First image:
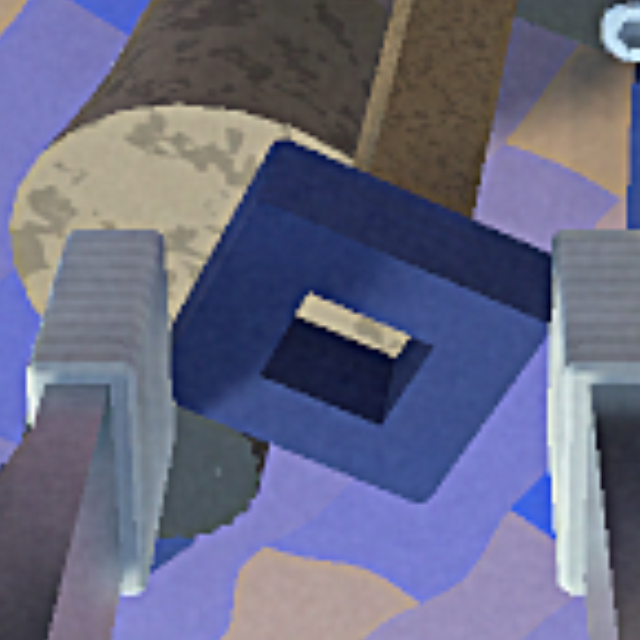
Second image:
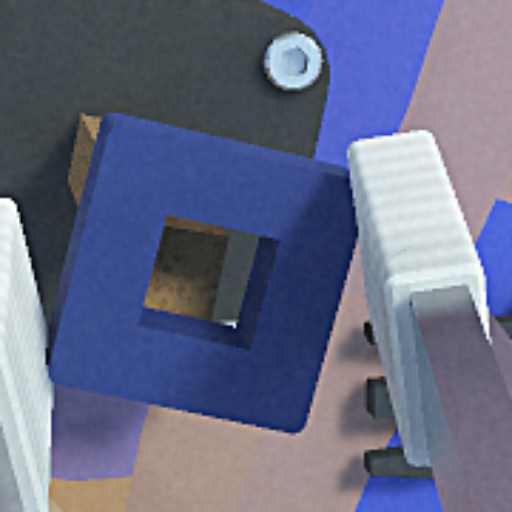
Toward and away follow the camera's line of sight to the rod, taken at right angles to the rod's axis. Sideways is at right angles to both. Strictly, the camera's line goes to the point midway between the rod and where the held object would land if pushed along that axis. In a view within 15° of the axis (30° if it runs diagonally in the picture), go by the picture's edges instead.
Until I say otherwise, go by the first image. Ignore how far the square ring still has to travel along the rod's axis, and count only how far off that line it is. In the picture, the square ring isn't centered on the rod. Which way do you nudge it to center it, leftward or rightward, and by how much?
Rightward, 1.7 mm
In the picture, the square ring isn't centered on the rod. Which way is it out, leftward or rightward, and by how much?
Leftward, 1.7 mm
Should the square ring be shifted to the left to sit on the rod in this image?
No
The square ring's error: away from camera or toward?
Away from the camera.
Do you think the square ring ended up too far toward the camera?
No
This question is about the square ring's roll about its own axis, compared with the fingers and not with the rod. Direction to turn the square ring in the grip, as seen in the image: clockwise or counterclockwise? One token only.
counterclockwise
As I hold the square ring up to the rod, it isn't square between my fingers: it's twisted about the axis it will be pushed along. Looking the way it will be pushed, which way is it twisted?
Clockwise
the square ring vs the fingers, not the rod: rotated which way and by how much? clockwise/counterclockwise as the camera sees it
clockwise, 24.2°
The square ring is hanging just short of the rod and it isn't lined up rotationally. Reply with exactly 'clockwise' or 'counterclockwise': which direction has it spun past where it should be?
clockwise
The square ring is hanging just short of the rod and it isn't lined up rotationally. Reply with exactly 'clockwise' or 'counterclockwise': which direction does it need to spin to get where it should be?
counterclockwise
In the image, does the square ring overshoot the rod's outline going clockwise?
Yes.
